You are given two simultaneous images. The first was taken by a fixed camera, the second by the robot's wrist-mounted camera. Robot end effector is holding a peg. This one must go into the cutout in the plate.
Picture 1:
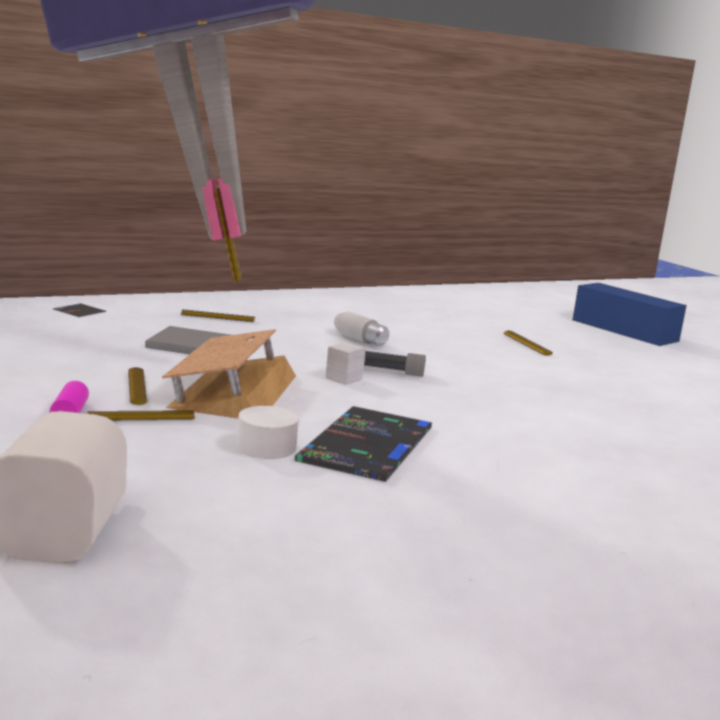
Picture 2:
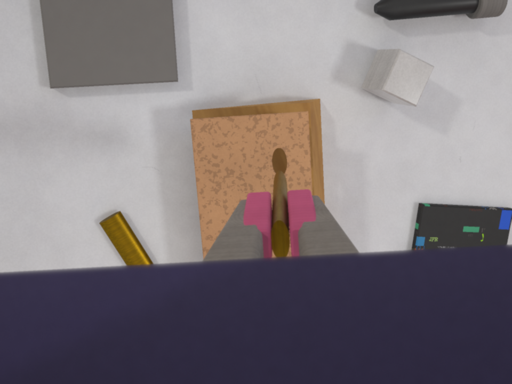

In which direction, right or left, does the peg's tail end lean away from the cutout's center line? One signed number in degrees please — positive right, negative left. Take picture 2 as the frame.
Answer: 0
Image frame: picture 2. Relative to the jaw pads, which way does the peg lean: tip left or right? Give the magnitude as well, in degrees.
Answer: 0 deg
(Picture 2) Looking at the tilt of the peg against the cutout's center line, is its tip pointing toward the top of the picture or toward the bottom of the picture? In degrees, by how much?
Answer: 0 deg
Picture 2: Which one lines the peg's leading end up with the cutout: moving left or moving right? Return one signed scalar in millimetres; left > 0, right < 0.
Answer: 0.2
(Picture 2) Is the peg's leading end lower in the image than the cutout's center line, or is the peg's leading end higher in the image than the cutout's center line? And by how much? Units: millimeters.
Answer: 0.5 mm lower
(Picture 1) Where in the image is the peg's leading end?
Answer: (237, 280)
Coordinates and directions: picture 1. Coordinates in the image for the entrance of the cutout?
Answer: (250, 338)
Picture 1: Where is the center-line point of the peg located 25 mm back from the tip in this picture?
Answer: (228, 238)
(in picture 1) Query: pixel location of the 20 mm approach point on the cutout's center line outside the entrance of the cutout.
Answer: (243, 306)
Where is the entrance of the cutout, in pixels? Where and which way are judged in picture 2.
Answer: (279, 162)
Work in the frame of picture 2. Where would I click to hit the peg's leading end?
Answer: (280, 185)
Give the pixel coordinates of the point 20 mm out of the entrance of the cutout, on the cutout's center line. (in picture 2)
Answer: (279, 173)
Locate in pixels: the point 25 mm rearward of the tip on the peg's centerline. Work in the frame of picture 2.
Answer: (280, 206)
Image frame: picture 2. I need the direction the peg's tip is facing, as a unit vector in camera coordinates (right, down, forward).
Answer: [0.04, -0.24, 0.97]
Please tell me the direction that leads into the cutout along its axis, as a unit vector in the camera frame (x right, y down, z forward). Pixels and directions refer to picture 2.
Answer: [0.04, -0.24, 0.97]
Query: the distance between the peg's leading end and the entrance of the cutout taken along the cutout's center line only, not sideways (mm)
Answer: 35.8
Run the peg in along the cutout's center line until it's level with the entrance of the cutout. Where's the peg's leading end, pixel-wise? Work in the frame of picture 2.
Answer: (280, 163)
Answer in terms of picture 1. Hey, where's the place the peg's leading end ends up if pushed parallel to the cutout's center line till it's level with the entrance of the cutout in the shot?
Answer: (250, 338)
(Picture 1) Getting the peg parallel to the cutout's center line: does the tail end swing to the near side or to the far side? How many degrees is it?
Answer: 0 deg
